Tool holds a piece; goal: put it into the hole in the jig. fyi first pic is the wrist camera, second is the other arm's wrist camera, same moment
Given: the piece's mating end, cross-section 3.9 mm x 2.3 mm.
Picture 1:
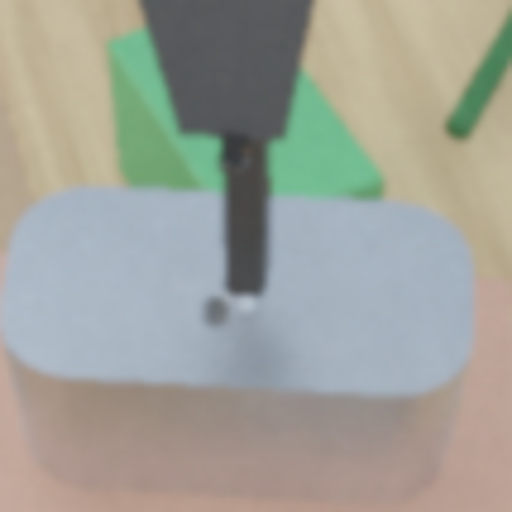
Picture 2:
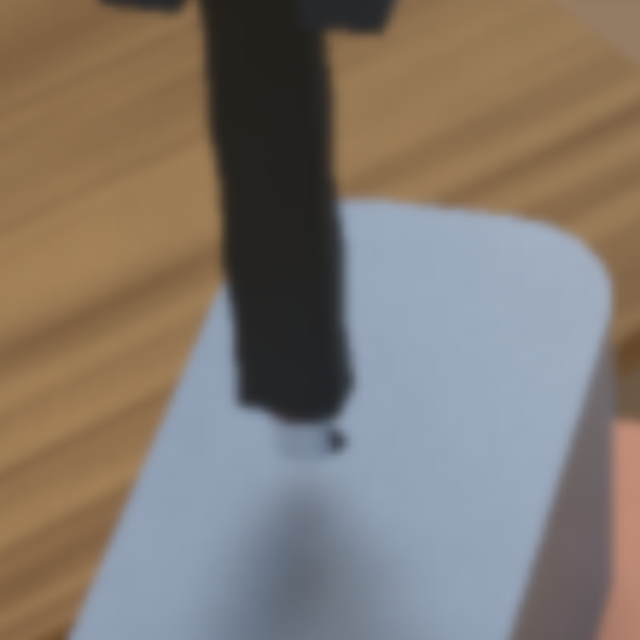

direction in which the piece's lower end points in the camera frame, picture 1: [0.01, 0.51, 0.86]
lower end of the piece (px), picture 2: (300, 449)
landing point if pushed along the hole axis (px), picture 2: (302, 475)

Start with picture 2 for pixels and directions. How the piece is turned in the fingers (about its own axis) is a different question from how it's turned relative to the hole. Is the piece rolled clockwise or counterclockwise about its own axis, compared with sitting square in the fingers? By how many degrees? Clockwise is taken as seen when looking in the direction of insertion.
Can't tell exactly from this view: probably between 11 degrees clockwise and 21 degrees counterclockwise. A closer look or another angle would help.
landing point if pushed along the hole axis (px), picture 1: (247, 308)

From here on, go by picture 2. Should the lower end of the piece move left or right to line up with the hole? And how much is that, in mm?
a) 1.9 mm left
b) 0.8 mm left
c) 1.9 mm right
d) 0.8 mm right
d

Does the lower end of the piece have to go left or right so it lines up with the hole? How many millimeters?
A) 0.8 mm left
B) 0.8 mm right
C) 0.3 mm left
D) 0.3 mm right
B
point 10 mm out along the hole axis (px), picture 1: (214, 254)
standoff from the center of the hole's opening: 2.2 mm

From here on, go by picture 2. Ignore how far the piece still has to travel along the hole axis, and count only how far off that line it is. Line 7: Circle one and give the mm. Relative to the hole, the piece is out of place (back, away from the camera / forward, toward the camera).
Forward, toward the camera, 3.3 mm

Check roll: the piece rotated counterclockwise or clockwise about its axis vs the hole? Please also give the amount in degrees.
Hard to tell from this view: probably between 10 degrees clockwise and 21 degrees counterclockwise. A closer look or another angle would help.
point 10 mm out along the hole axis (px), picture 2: (300, 316)
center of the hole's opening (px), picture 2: (311, 437)
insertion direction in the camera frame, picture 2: [0.06, 0.71, 0.70]
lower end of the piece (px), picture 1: (247, 296)
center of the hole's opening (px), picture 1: (215, 309)
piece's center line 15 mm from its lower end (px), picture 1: (247, 209)

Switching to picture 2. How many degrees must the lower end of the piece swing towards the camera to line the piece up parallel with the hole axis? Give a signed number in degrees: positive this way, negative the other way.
-1

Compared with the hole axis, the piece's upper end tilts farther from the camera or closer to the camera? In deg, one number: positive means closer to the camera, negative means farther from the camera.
-1
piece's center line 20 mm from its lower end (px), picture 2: (278, 192)
